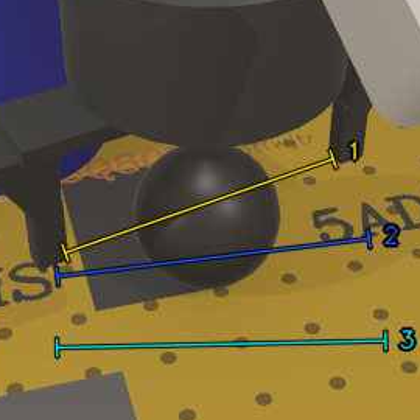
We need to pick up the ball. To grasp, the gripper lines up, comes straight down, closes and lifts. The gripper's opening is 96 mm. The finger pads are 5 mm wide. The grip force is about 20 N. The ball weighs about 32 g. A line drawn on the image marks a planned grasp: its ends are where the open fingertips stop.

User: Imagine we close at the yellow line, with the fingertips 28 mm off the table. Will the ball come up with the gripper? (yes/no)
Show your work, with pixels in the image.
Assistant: Open fingertips: [65, 252] and [333, 159]
Way in: clear.
The fingers overlap it by 19 mm from their tips.
Width at the pads: 45 mm
Once gripped, the pads press on it about 10° from head-on.
Weight: about 32 g
Center of mass: [206, 215], 0 mm horizontally from the middle of where it's gripped
The pads can hold that.
Answer: yes
